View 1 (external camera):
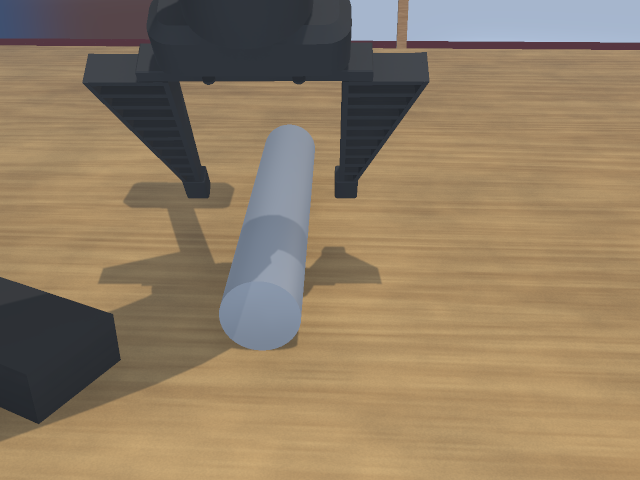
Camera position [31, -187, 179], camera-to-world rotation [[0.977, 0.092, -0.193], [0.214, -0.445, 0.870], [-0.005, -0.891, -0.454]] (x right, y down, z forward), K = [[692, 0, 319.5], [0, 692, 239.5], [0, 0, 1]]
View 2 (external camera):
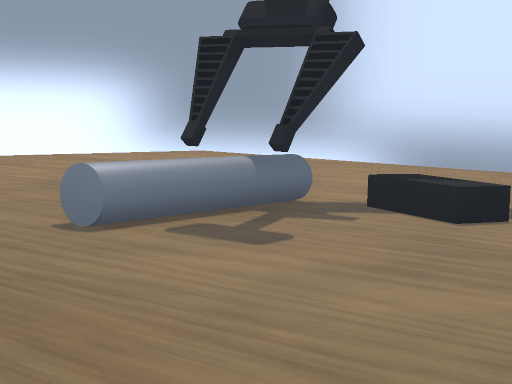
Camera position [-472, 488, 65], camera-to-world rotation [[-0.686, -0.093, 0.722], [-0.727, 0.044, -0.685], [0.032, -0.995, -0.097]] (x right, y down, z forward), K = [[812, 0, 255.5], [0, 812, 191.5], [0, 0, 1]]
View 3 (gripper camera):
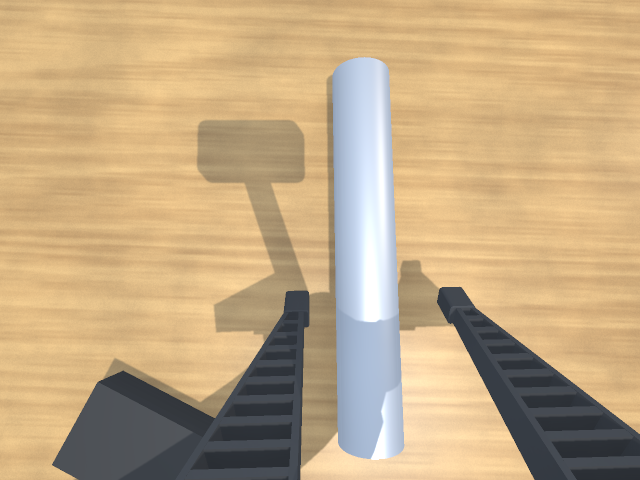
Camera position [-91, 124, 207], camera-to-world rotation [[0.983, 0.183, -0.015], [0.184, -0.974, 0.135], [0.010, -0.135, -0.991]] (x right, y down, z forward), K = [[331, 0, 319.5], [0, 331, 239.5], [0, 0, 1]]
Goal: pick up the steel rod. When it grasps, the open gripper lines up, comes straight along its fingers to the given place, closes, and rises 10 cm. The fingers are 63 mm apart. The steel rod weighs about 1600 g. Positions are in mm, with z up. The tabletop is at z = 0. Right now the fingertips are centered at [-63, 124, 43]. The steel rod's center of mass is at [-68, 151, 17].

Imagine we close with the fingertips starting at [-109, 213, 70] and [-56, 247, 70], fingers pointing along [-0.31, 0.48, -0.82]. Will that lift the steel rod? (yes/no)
no
